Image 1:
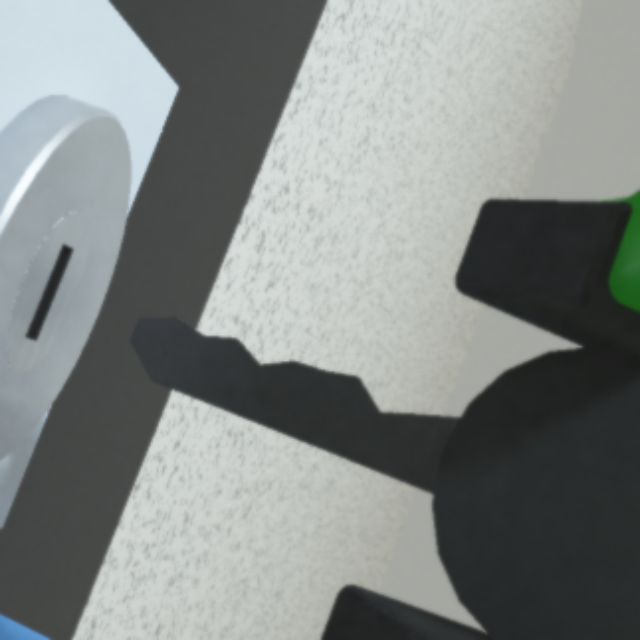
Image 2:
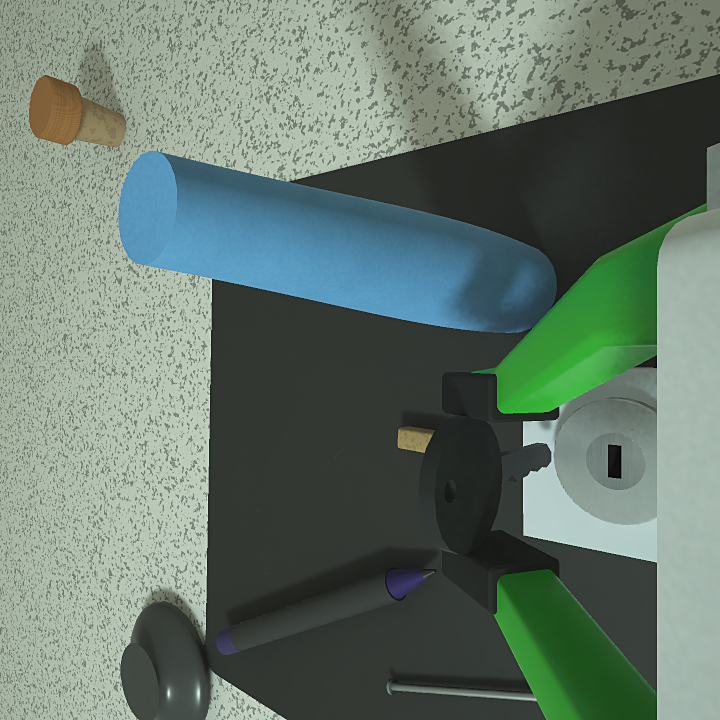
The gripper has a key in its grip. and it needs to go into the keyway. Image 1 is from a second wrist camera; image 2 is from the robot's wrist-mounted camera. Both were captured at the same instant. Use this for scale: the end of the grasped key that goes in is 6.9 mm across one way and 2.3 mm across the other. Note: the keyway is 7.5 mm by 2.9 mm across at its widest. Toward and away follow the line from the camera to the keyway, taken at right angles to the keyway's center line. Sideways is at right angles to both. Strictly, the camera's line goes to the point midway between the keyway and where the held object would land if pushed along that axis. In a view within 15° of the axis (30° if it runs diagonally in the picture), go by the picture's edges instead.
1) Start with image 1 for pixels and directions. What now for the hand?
Move the key 14 mm closer to the camera. Then guide it straight in.
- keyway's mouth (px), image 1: (49, 292)
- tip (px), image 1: (137, 330)
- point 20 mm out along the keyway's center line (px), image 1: (298, 390)
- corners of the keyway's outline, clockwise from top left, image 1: (62, 242), (73, 248), (36, 341), (24, 337)
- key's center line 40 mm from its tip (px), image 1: (609, 516)
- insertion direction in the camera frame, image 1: [-0.91, -0.33, 0.27]
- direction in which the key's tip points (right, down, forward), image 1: [-0.91, -0.33, 0.27]
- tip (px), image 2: (546, 456)
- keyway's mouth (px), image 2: (614, 461)
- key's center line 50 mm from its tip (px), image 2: (431, 493)
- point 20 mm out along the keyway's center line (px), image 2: (584, 475)
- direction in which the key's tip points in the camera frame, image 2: [0.64, 0.00, 0.76]
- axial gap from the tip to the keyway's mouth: 4 mm
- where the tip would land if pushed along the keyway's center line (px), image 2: (552, 454)
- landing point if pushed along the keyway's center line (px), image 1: (99, 315)
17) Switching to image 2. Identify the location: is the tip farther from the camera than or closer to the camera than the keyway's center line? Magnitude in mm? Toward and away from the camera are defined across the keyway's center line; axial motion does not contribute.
farther, 13 mm
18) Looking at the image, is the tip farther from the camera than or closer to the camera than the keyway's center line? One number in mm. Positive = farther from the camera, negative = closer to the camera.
+13
